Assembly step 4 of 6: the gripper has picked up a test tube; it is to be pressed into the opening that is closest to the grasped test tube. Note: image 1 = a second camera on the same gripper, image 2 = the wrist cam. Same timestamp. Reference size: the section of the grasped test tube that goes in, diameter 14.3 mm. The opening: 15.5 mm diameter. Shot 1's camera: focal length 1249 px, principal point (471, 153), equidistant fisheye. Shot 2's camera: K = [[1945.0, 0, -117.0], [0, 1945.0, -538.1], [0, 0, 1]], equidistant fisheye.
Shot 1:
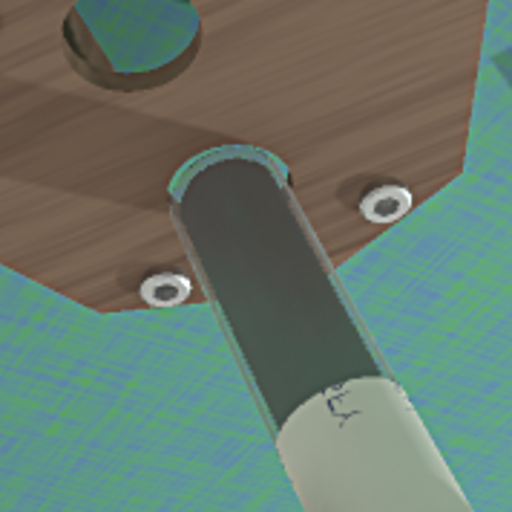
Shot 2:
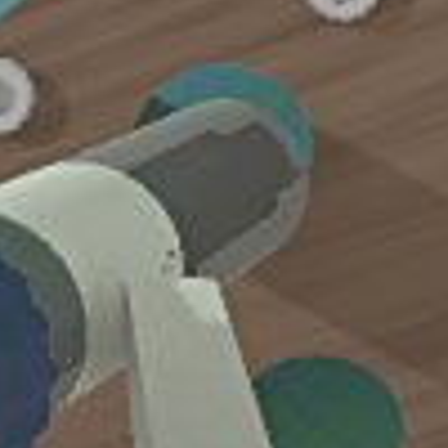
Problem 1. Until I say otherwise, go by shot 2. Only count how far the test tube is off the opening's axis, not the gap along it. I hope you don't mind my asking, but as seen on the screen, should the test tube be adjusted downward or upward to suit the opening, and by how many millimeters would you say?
Upward, 2.2 mm
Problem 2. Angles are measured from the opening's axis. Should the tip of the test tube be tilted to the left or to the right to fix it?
The tip should be tilted to the left.
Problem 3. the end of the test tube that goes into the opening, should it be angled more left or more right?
left
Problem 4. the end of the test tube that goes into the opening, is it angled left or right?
right
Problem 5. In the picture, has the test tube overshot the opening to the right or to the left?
It has overshot to the right.
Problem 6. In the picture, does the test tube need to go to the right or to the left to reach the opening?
It needs to go to the left.
